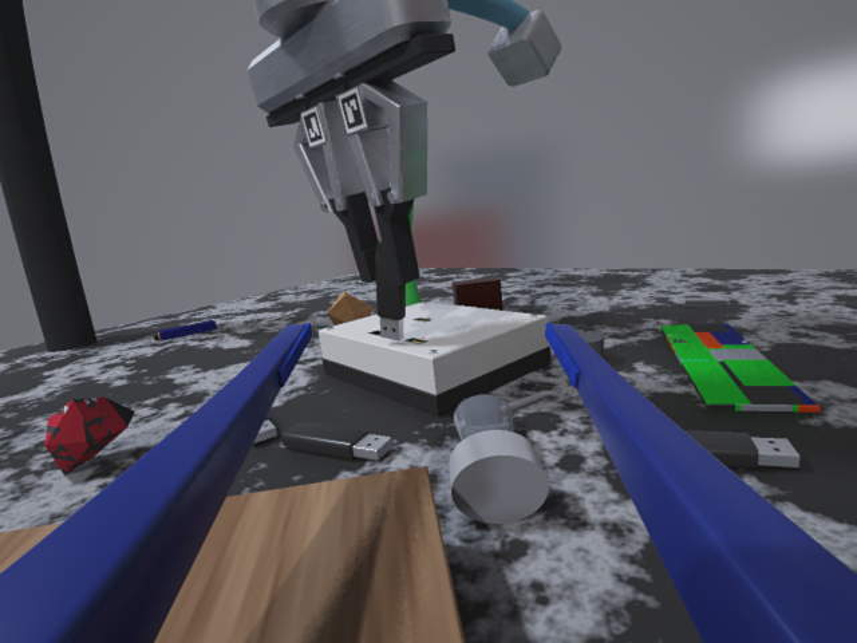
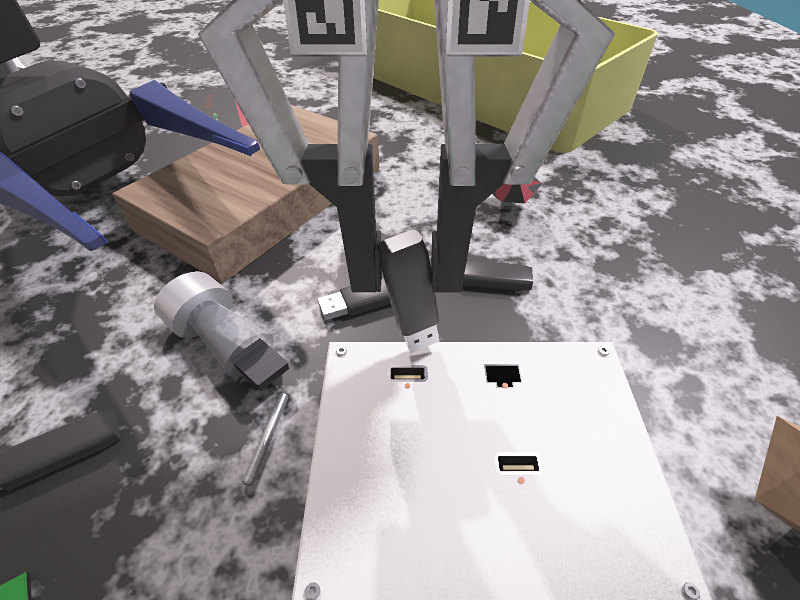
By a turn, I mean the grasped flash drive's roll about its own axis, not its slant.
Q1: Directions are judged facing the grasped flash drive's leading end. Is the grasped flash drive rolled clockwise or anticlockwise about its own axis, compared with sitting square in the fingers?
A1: clockwise
